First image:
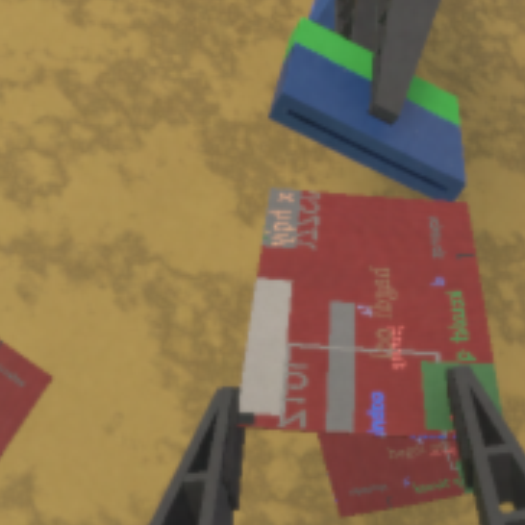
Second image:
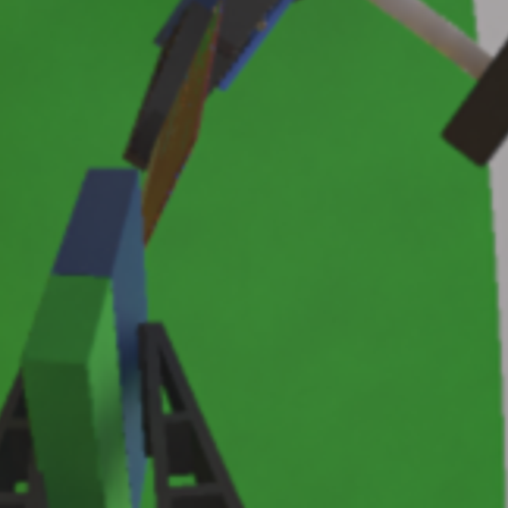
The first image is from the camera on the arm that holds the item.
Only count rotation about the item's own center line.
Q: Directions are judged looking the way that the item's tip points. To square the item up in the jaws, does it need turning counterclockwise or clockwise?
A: counterclockwise

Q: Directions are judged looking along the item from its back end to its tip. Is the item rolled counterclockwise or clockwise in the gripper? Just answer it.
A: clockwise

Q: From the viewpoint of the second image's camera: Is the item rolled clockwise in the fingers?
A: no
